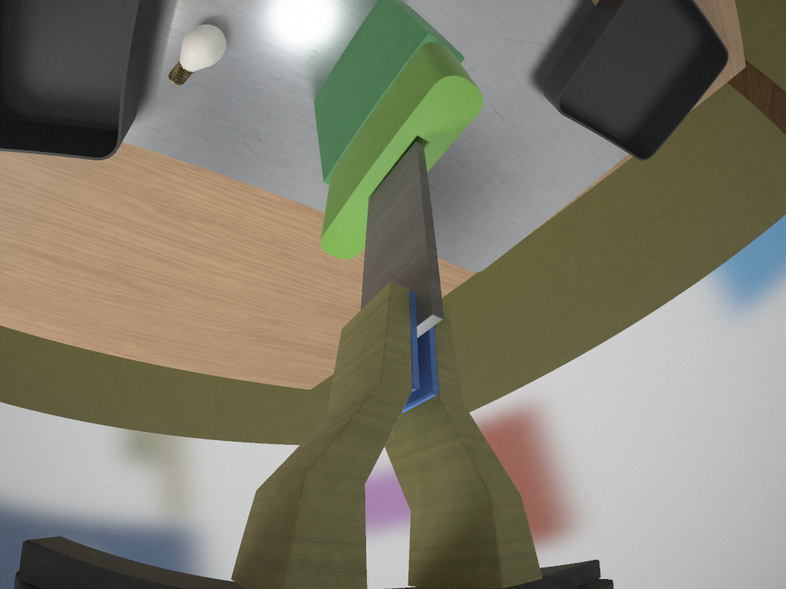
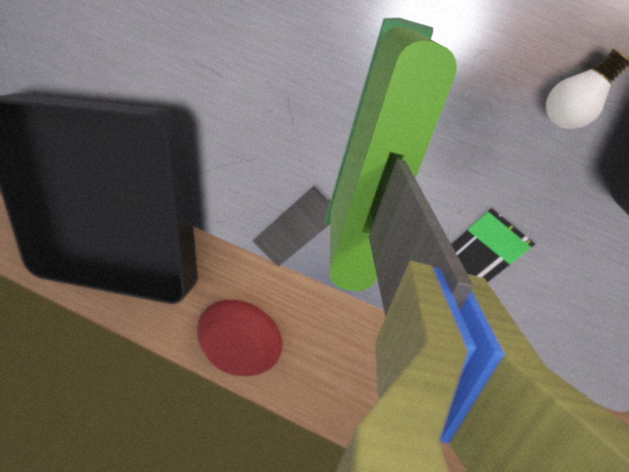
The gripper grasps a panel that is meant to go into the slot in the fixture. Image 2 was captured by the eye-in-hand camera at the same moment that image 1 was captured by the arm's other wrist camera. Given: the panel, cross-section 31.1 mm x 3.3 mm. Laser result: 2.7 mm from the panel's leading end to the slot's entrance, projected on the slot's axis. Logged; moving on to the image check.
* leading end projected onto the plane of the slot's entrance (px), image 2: [385, 197]
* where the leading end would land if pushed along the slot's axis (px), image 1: [394, 169]
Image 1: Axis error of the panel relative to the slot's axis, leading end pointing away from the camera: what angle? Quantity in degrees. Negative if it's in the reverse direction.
-1
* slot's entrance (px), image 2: [381, 196]
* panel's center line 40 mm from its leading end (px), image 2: [405, 258]
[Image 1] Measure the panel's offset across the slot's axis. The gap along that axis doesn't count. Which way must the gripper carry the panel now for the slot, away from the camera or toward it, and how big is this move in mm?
Away from the camera, 0.8 mm.
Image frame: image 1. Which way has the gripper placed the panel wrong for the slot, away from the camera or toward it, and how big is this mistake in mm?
Toward the camera, 0.8 mm.
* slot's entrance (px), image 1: [397, 170]
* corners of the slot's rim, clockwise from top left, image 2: [390, 153], [403, 156], [374, 235], [362, 232]
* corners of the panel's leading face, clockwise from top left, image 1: [416, 141], [423, 145], [375, 202], [368, 198]
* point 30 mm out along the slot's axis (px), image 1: [401, 219]
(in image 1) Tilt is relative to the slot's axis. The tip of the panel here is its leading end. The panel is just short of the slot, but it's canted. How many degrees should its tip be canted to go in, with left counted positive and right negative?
+2°
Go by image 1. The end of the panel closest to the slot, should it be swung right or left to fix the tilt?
It should be swung left.
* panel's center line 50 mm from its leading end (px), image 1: [395, 271]
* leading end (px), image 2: [386, 200]
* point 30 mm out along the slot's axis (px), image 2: [391, 237]
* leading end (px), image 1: [394, 173]
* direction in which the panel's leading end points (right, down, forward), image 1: [0.00, -0.77, 0.63]
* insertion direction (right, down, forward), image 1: [-0.04, -0.76, 0.64]
